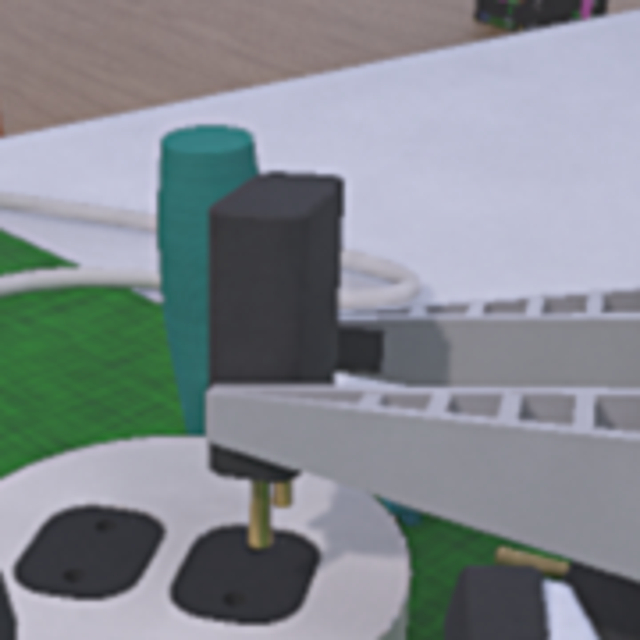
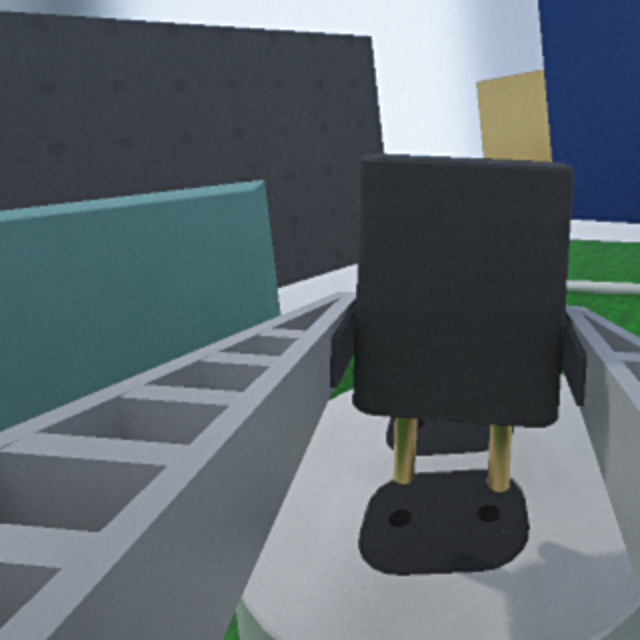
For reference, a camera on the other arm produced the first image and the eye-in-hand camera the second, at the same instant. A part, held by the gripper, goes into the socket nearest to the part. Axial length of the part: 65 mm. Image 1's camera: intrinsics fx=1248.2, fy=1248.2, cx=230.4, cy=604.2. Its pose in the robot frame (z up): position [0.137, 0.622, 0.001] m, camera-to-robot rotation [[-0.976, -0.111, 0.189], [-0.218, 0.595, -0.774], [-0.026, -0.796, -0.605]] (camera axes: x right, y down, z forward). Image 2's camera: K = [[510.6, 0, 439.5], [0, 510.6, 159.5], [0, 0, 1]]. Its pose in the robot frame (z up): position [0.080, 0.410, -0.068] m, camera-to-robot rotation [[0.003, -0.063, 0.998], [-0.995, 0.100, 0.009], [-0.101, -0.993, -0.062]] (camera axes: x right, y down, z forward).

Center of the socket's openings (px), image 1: [246, 571]
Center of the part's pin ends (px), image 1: [271, 524]
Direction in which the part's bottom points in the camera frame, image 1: [-0.01, 0.87, 0.49]
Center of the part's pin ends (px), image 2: [450, 482]
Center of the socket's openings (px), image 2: [444, 515]
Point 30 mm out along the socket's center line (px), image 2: [429, 379]
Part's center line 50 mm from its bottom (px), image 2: [462, 237]
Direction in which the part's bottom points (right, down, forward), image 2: [-0.05, 1.00, 0.06]
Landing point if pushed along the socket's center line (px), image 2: [456, 533]
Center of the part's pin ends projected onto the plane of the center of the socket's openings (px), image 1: [272, 567]
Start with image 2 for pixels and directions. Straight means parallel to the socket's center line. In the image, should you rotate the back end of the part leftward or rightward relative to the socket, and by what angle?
Leftward, 8°
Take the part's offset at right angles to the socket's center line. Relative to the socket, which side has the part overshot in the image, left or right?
Right
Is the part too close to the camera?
Yes.
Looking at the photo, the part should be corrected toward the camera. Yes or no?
No
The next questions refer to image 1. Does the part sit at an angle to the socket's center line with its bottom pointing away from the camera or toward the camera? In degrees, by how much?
Toward, 8°
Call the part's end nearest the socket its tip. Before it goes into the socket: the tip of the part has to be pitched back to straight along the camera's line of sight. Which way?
Away from the lens
